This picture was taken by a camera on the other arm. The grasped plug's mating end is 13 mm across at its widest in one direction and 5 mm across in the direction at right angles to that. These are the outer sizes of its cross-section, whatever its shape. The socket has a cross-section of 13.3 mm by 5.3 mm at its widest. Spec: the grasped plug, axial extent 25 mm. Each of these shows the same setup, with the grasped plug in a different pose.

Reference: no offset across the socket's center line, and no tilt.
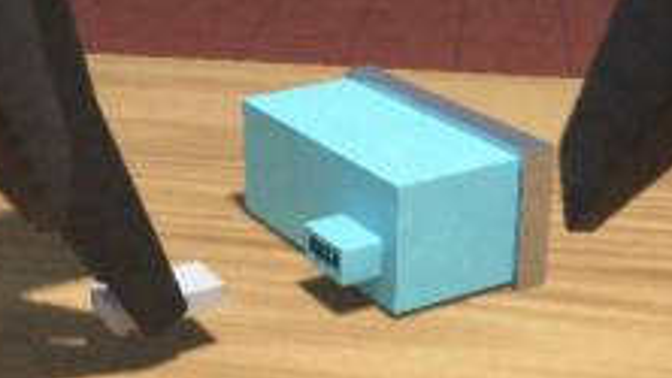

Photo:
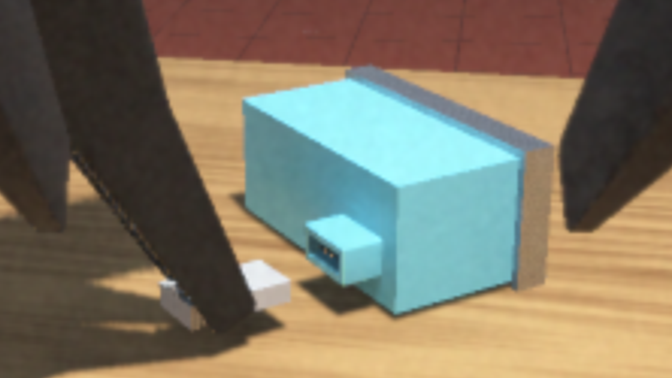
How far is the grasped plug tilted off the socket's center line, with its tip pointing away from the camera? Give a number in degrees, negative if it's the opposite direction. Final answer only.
3
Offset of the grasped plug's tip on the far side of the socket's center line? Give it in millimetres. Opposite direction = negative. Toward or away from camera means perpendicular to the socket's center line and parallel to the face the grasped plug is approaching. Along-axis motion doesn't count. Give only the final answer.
2
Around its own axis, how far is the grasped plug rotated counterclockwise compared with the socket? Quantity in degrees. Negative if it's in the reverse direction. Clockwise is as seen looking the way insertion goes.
0
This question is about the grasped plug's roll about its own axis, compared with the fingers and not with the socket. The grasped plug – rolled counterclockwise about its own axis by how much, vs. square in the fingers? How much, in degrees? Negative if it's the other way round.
0

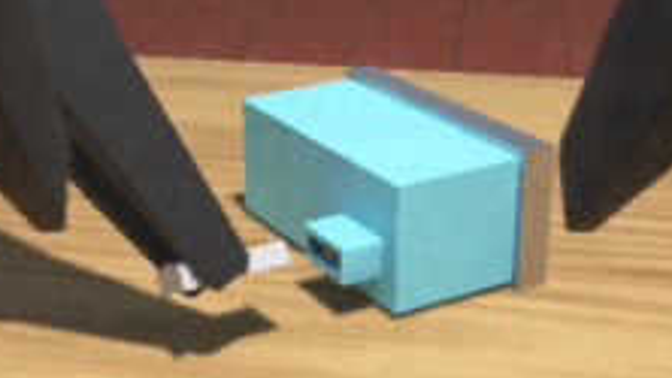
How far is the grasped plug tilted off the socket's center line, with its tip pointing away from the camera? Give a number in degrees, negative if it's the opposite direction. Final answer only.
0
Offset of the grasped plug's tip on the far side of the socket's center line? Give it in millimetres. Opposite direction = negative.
-5
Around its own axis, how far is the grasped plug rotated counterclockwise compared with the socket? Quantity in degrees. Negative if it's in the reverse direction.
29
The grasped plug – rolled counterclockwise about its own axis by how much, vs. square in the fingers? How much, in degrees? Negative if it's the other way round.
0

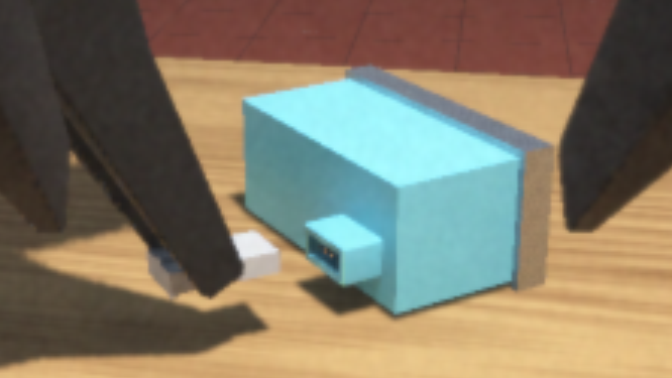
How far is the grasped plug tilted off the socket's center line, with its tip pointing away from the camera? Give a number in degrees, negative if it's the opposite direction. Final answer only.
-4
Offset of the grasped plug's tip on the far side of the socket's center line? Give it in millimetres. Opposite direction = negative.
-4
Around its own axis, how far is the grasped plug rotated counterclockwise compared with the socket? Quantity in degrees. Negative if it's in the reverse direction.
2
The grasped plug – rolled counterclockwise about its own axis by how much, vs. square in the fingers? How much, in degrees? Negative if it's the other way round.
-5

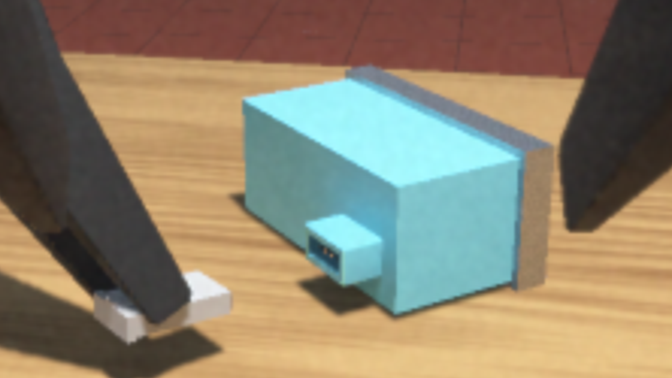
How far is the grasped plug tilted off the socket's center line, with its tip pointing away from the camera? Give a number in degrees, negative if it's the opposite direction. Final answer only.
8
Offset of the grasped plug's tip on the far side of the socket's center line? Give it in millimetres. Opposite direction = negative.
-4
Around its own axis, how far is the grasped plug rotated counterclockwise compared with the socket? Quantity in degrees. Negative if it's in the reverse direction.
1
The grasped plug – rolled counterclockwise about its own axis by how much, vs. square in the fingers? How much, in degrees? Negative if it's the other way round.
-32
